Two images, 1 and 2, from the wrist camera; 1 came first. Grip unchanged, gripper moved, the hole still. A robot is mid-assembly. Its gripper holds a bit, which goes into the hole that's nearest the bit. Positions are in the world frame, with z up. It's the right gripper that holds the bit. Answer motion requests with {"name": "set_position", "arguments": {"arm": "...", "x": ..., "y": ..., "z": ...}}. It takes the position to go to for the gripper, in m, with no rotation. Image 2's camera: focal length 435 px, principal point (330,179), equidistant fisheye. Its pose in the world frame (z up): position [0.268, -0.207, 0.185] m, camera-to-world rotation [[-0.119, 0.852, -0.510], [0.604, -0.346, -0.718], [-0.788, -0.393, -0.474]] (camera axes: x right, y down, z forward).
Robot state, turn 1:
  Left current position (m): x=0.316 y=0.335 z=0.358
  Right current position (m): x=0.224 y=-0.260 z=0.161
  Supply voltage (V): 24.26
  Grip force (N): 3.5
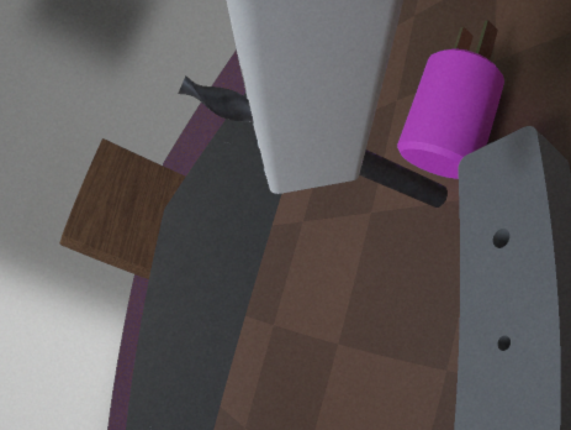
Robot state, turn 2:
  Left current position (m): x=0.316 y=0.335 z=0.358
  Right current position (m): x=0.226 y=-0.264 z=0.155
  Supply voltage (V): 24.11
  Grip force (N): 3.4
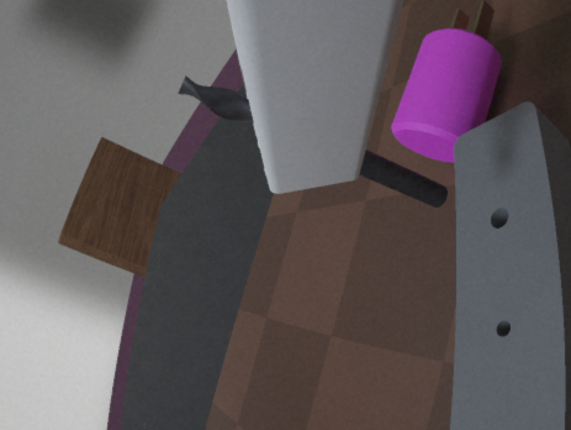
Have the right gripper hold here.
{"name": "set_position", "arguments": {"arm": "right", "x": 0.226, "y": -0.264, "z": 0.155}}
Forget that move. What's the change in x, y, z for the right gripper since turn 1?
x=0.002 y=-0.004 z=-0.006
